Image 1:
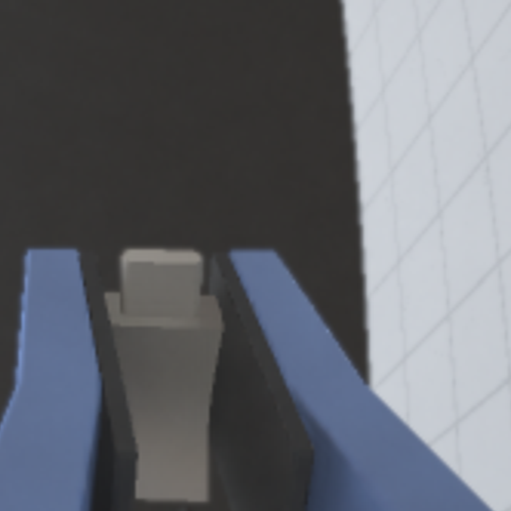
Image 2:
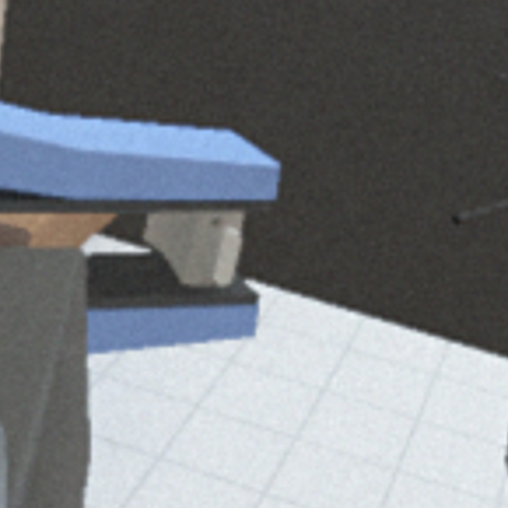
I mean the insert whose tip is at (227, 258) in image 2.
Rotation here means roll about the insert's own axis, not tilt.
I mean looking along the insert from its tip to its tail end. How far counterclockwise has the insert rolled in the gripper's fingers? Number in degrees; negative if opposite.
-7

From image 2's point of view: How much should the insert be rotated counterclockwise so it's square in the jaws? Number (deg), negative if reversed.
7
